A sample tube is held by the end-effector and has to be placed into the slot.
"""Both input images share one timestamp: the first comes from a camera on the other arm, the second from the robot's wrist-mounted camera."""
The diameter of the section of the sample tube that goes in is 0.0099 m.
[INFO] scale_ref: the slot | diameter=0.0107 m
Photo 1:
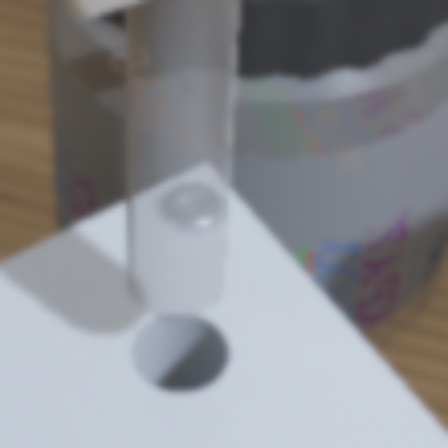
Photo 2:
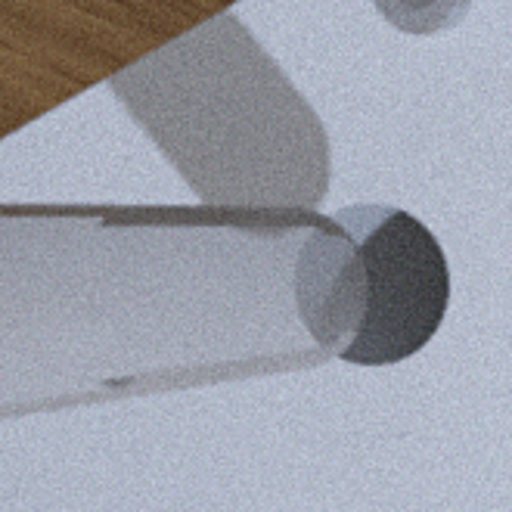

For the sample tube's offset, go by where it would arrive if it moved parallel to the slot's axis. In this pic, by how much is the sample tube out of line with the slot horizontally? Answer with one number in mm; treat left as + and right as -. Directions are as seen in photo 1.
+1 mm

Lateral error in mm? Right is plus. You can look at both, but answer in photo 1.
-1 mm

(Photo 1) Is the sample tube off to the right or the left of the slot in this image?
The left
